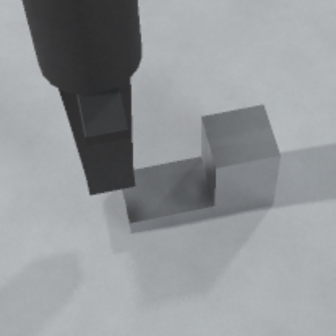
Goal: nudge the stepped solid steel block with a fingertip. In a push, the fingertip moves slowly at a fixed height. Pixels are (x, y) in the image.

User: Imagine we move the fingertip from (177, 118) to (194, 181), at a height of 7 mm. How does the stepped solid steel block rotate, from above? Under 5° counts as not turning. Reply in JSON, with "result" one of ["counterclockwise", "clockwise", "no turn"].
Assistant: {"result": "counterclockwise"}
